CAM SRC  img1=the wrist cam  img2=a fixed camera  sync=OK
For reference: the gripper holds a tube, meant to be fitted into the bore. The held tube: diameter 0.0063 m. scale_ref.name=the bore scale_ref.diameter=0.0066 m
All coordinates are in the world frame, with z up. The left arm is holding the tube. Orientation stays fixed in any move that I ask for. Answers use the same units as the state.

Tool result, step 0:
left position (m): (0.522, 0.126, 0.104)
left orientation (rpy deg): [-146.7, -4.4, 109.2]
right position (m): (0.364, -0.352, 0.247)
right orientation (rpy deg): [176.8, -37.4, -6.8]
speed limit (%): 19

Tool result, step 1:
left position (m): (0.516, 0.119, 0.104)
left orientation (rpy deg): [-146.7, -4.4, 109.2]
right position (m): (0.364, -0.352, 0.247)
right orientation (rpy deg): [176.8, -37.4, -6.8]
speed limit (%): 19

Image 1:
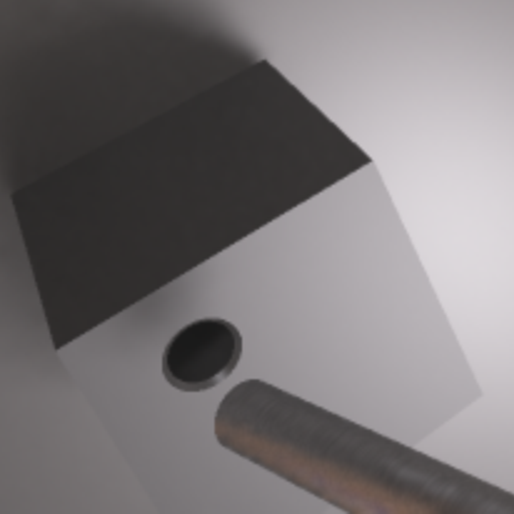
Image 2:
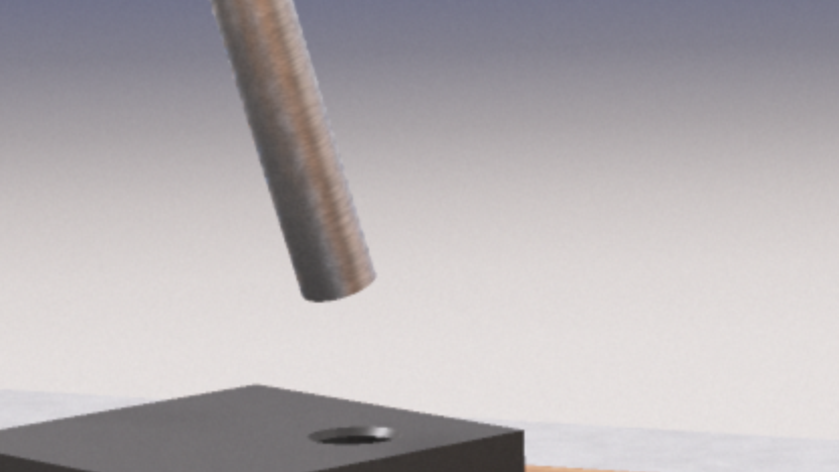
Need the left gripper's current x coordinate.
0.516 m

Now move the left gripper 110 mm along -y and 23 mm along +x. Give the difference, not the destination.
(0.023, -0.110, 0.000)

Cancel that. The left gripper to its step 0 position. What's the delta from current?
(0.006, 0.007, 0.000)
